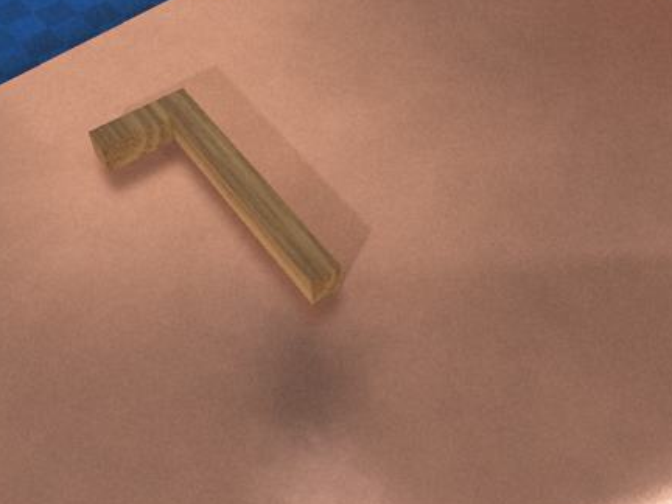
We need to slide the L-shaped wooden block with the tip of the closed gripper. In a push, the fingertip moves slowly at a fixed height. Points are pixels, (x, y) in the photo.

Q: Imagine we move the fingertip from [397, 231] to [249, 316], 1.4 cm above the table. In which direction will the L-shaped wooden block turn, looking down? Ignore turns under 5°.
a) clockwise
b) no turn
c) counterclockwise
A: a
